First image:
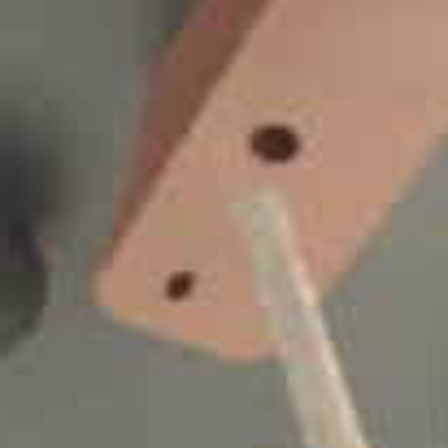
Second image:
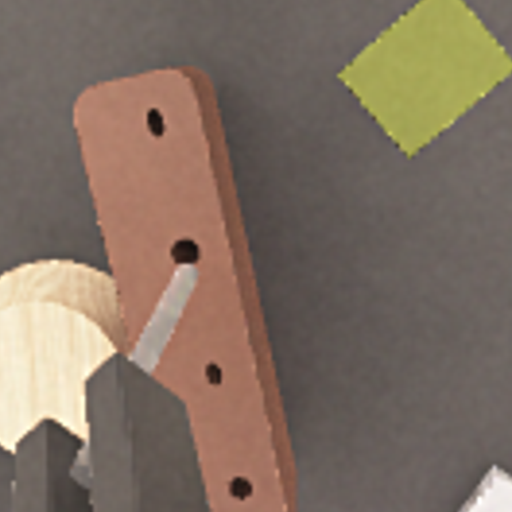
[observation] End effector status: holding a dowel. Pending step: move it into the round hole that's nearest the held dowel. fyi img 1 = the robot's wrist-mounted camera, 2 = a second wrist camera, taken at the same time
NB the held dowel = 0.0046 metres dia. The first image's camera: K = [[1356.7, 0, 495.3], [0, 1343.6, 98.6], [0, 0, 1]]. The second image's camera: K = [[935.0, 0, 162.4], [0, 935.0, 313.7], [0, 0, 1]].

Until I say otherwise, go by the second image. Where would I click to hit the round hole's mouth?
(185, 252)

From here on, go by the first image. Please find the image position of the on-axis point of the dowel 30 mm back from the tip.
(319, 392)

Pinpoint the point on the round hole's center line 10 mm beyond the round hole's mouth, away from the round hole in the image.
(265, 203)

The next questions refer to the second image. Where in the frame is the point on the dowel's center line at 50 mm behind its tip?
(109, 428)

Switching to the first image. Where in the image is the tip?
(258, 203)

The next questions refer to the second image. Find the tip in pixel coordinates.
(187, 273)

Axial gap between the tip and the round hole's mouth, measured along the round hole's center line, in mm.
12.5 mm

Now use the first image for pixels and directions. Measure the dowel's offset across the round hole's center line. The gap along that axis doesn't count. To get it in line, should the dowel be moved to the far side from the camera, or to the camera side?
To the far side from the camera, 2.3 mm.

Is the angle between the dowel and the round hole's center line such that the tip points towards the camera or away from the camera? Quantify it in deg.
Away, 9.9°

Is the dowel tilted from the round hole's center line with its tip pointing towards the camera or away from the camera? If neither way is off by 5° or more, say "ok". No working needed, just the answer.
Away

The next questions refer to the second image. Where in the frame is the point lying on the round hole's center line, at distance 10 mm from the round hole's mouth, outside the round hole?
(179, 262)

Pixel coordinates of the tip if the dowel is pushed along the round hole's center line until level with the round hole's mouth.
(194, 260)

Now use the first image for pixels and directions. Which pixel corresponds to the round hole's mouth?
(274, 144)

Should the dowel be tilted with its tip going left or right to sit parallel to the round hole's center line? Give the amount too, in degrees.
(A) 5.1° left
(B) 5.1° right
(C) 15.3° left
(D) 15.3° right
D

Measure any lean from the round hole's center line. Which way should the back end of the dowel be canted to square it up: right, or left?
It should be canted left.

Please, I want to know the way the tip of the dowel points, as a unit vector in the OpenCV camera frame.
[-0.32, -0.51, 0.80]

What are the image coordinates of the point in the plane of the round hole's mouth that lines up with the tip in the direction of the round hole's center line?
(269, 128)

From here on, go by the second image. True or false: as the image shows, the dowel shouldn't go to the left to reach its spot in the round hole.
False

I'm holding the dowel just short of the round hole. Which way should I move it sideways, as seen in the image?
Left.
